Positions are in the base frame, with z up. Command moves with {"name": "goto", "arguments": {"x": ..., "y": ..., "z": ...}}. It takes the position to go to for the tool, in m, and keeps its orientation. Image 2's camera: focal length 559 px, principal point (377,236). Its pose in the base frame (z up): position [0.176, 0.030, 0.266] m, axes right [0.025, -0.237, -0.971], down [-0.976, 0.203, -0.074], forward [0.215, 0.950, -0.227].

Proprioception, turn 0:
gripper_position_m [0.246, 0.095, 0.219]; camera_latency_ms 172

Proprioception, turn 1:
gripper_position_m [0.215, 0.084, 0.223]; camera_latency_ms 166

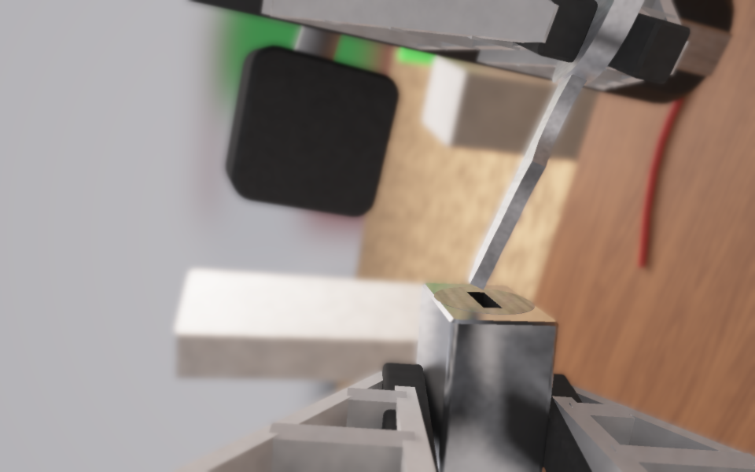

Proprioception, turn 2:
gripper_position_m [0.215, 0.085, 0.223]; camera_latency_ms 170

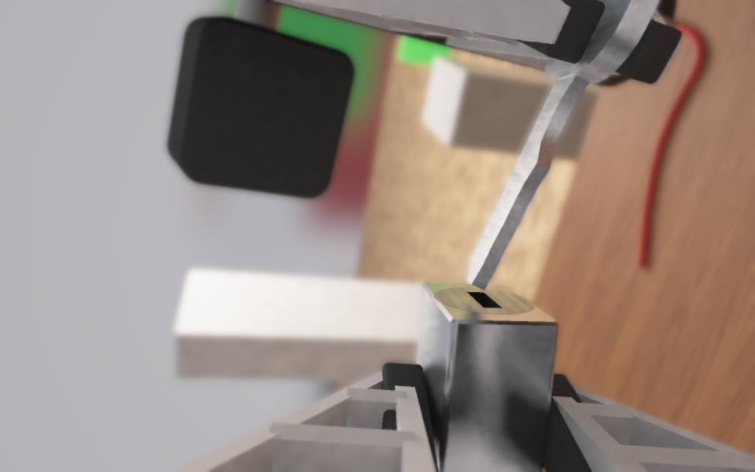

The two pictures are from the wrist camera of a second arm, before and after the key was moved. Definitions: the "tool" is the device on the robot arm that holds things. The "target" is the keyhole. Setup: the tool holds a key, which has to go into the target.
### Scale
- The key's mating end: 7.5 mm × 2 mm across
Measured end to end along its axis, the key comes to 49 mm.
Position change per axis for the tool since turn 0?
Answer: [-0.031, -0.010, 0.004]
